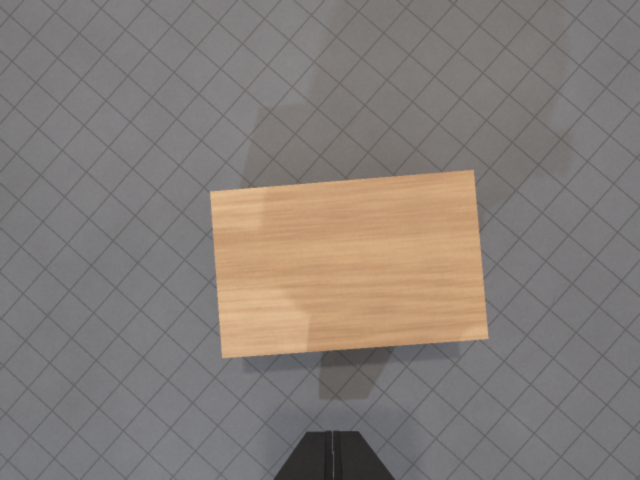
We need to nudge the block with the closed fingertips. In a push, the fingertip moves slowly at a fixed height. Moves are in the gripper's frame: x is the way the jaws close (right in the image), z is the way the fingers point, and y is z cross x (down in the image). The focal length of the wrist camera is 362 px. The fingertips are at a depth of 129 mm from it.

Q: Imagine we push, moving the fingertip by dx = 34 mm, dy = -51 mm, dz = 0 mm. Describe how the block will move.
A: It slides, and turns counterclockwise by about 25° (seen from above).
